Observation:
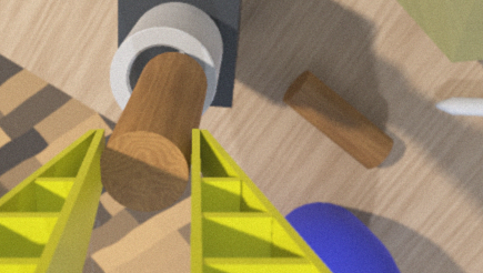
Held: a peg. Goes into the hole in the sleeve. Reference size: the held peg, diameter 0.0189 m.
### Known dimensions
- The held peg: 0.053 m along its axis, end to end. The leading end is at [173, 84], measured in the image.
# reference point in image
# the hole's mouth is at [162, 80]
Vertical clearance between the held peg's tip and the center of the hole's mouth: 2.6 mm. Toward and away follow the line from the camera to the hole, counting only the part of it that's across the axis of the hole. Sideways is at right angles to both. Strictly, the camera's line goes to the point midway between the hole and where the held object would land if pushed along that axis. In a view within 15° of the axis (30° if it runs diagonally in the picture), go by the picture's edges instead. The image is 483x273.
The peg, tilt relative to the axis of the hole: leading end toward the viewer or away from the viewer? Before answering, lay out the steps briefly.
Leading end at [173, 84]
50 mm back along its center line: [145, 165]
If it were straight, that would be at [146, 158]
The difference has a component of 6.8 px away from the viewer
At about 4.23 px/mm, that's 6.8 / 4.23 = 1.6 mm
Its rear end leans asin(1.6 / 50) = 2° that way, so its leading end points toward the viewer
Final answer: toward

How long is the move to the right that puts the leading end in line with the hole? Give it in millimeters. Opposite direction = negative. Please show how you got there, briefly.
Leading end at [173, 84], hole at [162, 80]
Gap along the axis ≈ 2.6 mm
Pushed straight in, it lands at [175, 81]
Its miss has a component of 11.7 px to the right
Scale that way ≈ 3.51 px/mm
Offset = 11.7 / 3.51 = 3.3 mm
Final answer: -3.3
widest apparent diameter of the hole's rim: 70 px
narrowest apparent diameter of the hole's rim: 65 px
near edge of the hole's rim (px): [175, 49]
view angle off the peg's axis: 21°
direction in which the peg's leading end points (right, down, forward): [0.09, -0.37, 0.92]
